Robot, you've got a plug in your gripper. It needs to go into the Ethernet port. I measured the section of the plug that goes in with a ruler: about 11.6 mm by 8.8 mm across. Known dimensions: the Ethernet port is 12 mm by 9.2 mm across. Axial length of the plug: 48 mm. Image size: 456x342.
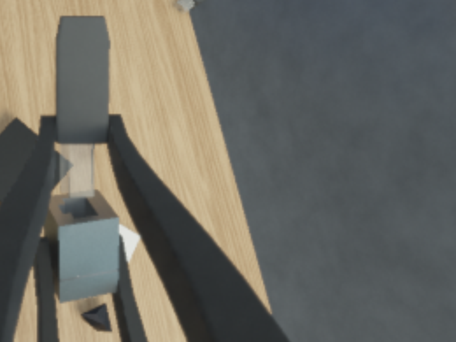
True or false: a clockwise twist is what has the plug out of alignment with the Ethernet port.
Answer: True

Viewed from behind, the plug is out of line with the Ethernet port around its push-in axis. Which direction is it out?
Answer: Clockwise

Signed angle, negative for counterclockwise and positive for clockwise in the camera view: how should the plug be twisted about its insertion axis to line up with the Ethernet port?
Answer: -16°

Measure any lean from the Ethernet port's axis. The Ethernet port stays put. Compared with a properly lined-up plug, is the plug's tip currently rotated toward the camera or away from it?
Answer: The tip is rotated 6° toward the camera.

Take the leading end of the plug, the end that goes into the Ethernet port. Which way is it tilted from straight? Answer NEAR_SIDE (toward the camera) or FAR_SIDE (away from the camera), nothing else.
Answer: NEAR_SIDE

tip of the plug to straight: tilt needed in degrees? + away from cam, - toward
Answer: +6°
